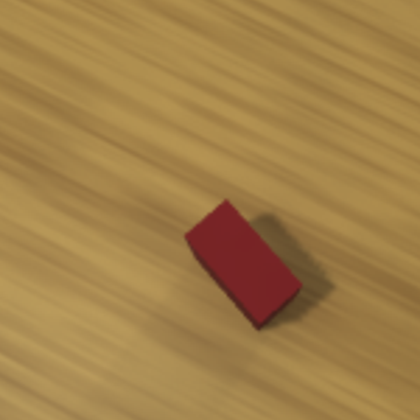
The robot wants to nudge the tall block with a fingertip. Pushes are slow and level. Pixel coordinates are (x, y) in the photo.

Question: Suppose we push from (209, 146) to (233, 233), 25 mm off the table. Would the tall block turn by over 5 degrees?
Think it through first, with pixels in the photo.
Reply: In the photo, it goes mostly down.
The center of mass is at (243, 270).
The push's line passes through the center of mass.
Pushing down, through the center of mass, slides it with almost no turn.
Answer: No.
